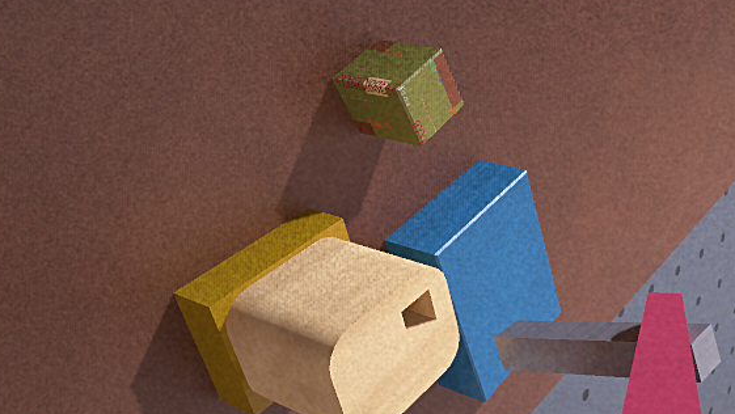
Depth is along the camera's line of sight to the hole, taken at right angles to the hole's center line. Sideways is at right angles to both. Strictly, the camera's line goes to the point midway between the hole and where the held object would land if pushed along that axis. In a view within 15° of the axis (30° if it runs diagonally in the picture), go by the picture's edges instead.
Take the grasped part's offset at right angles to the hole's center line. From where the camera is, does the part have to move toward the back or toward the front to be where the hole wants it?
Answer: front

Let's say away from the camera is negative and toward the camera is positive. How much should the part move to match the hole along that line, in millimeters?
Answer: +5 mm

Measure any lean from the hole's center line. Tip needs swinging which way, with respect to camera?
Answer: Toward the camera.

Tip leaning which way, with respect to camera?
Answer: Away from the camera.

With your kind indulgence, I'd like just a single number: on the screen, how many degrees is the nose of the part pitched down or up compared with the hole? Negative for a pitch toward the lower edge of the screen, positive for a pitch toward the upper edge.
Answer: -11°

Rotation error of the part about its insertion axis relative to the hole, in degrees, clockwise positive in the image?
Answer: +9
